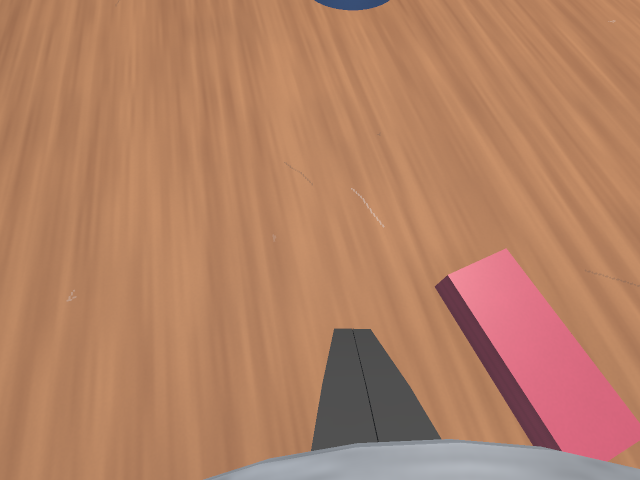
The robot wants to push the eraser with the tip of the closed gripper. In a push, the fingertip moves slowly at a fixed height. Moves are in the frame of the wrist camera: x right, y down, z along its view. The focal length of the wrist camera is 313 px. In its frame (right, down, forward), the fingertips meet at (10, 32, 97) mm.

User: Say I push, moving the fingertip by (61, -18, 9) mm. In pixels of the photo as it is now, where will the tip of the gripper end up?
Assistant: (528, 280)

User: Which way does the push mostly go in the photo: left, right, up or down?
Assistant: right

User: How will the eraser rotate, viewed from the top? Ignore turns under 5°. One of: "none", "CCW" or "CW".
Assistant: CW
